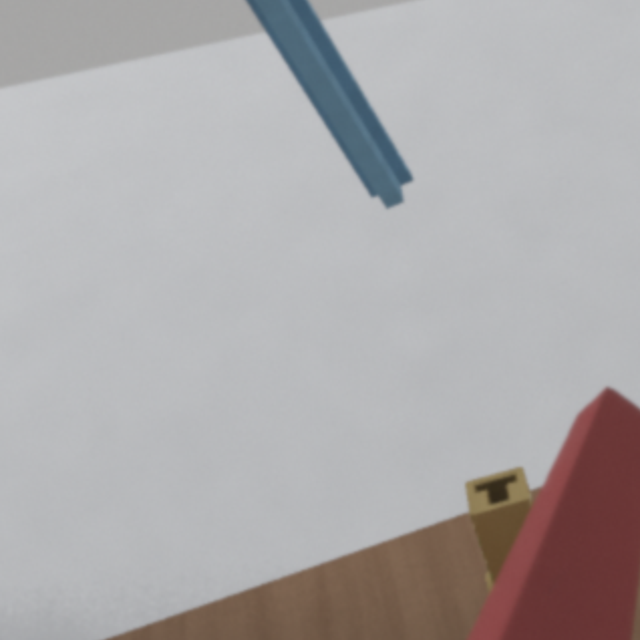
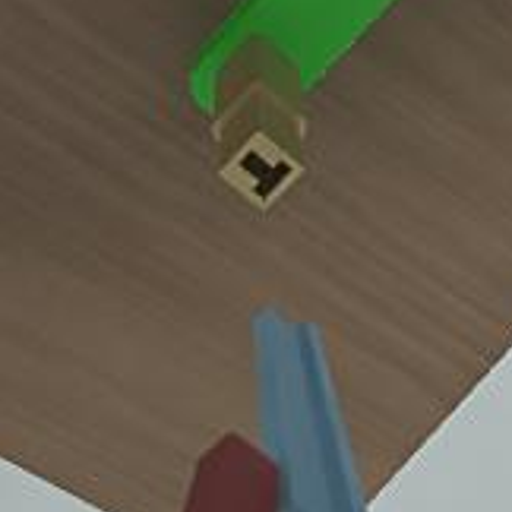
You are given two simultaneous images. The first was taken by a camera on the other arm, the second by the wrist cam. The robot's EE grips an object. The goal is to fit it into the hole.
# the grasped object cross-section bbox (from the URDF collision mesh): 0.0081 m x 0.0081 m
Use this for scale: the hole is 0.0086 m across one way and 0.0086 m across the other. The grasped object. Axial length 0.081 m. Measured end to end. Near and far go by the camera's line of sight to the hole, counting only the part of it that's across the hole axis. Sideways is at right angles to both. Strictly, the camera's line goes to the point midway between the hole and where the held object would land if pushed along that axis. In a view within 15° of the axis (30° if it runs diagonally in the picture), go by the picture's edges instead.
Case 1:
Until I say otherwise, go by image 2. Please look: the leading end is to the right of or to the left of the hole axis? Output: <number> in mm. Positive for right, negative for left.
2.0
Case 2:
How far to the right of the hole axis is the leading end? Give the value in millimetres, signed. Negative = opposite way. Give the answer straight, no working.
2.0
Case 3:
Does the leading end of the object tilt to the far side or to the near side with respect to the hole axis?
far side
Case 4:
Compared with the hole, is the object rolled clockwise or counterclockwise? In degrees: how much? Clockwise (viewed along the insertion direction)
clockwise, 1°
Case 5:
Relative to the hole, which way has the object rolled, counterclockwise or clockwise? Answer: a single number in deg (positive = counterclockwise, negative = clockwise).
-1
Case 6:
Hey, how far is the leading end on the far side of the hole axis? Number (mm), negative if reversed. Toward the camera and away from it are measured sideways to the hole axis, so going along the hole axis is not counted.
-0.5
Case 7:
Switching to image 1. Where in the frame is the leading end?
[393, 194]
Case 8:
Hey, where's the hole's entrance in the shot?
[496, 490]
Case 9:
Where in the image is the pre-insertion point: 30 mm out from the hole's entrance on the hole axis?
[459, 369]
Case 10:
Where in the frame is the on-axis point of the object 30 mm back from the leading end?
[304, 50]
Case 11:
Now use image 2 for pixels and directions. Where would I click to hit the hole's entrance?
[261, 171]
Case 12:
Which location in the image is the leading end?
[279, 330]
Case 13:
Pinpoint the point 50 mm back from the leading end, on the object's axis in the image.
[295, 434]
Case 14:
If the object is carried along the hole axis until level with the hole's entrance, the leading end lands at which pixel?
[271, 168]
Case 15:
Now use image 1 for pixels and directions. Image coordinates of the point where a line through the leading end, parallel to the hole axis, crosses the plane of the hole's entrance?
[487, 489]
